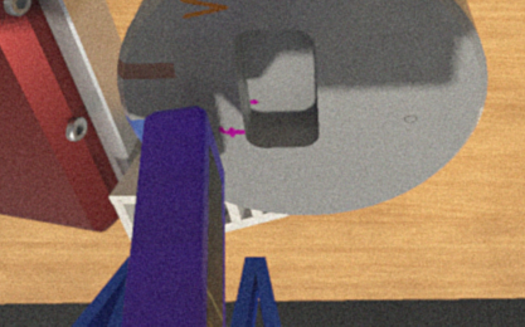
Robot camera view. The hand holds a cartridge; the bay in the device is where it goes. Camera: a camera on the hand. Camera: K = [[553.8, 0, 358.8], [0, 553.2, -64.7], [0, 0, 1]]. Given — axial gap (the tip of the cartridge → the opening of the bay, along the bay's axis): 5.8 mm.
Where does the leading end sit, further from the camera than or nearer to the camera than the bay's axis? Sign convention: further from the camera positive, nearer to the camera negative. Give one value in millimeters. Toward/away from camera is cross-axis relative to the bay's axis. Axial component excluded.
8.5
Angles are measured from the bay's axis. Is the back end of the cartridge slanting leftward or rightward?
It slants rightward.
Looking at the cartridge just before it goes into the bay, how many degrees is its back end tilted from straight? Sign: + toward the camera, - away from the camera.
-11°
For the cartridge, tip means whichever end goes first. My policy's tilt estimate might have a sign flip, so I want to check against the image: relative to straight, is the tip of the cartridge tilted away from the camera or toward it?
The tip is tilted toward the camera.
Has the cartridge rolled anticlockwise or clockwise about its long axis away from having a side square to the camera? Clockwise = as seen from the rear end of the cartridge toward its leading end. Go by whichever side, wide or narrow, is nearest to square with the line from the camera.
Anticlockwise
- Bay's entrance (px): (278, 93)
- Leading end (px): (188, 141)
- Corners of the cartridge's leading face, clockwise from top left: (154, 111), (197, 105), (217, 166), (180, 172)
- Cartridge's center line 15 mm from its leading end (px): (184, 233)
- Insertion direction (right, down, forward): [-0.03, -0.49, 0.87]
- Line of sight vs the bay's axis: 45°
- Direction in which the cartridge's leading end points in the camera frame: [-0.18, -0.67, 0.72]
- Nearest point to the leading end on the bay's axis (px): (275, 118)
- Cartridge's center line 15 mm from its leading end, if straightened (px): (164, 223)
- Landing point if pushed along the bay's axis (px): (195, 114)
